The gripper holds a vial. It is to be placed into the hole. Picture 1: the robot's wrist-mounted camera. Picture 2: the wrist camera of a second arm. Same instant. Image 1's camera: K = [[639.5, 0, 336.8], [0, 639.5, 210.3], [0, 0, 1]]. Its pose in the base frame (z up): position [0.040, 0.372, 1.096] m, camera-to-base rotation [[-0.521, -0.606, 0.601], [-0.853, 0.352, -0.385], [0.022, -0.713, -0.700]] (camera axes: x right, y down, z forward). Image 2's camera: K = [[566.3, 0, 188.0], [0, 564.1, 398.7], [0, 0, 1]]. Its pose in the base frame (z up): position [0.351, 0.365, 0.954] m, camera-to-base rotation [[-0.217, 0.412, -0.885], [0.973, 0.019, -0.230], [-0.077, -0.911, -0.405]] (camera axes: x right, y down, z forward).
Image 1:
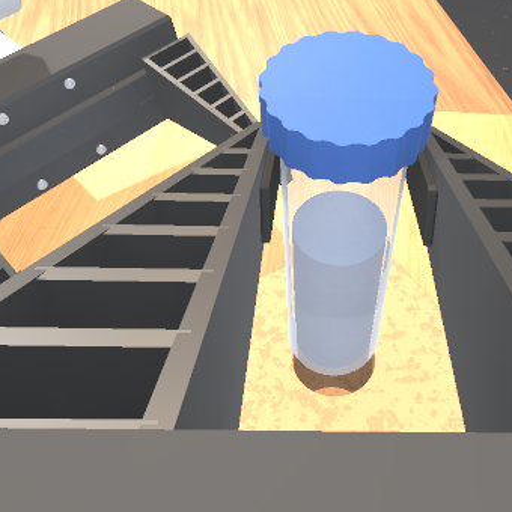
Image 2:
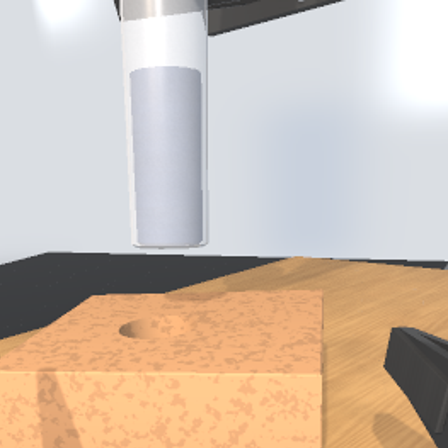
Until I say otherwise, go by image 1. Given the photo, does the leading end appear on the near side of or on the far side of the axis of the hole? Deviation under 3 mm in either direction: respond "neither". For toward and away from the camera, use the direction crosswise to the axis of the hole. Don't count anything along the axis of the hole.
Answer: near side
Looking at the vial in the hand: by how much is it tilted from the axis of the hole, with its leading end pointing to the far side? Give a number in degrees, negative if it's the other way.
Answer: +5.7
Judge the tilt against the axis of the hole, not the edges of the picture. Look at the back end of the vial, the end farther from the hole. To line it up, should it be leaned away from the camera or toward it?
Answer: Away
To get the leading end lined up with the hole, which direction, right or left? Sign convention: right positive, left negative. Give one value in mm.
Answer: +0.5
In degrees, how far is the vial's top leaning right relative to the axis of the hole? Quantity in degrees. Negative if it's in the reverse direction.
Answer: +0.9
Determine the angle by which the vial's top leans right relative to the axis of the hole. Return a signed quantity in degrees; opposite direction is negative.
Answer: +0.9
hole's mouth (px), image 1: [333, 359]
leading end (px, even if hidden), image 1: [333, 335]
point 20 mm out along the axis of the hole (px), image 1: [334, 327]
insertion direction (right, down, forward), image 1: [-0.02, 0.71, 0.70]
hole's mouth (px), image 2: [157, 326]
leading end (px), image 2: [170, 246]
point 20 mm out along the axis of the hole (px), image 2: [152, 275]
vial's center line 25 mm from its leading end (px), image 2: [168, 174]
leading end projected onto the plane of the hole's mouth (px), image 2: [176, 320]
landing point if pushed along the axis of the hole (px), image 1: [331, 382]
